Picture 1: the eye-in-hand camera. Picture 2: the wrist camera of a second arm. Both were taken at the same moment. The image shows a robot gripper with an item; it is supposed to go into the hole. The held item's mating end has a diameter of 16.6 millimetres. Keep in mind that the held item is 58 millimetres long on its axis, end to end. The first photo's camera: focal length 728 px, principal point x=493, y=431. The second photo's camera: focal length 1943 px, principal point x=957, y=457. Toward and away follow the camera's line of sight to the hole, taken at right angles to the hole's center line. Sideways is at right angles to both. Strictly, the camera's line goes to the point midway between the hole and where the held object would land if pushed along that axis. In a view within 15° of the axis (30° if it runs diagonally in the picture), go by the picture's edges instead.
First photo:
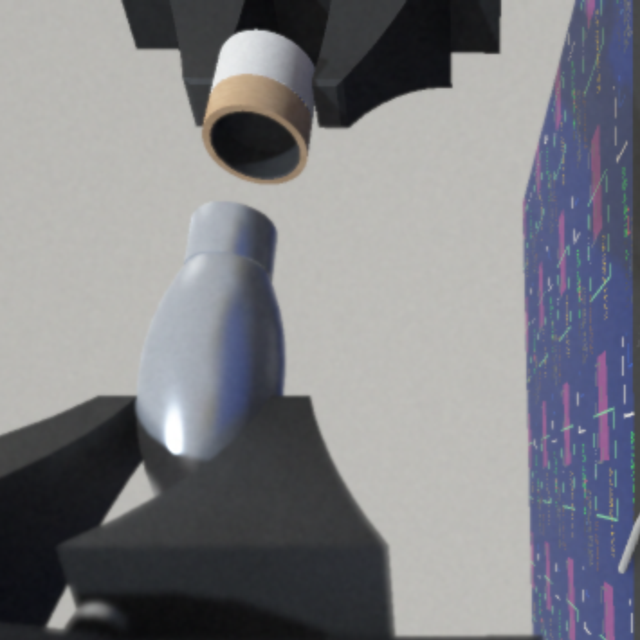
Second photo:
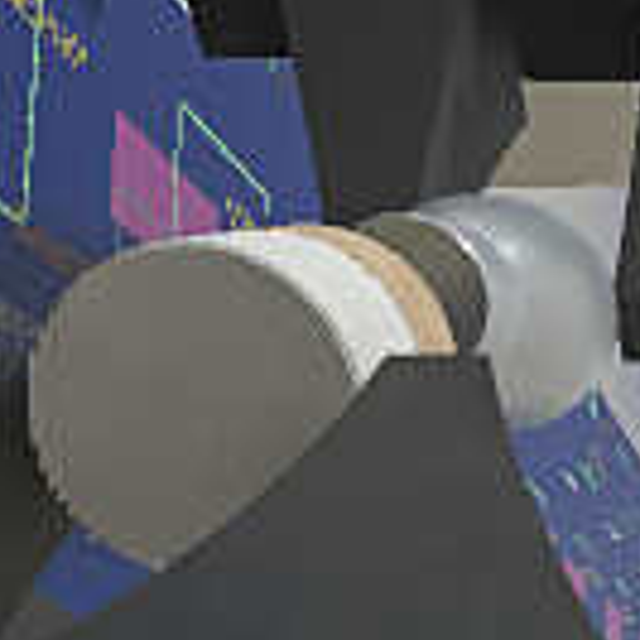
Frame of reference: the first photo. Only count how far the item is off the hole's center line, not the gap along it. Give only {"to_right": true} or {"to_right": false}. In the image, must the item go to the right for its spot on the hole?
{"to_right": true}
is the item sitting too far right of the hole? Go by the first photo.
no
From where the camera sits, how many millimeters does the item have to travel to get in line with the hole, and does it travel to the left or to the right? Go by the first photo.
1 mm, to the right
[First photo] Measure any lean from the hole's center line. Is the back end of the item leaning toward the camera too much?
No
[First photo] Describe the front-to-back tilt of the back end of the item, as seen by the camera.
Leaning away from the camera
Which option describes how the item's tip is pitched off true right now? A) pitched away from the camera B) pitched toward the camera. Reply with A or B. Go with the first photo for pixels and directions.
B
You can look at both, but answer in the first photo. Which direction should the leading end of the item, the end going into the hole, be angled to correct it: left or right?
right
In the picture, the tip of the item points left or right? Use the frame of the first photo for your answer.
left
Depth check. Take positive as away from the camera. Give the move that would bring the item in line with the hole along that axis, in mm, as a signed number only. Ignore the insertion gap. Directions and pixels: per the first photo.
+3
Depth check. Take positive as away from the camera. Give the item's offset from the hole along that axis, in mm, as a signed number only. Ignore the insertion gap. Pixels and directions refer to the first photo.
-3
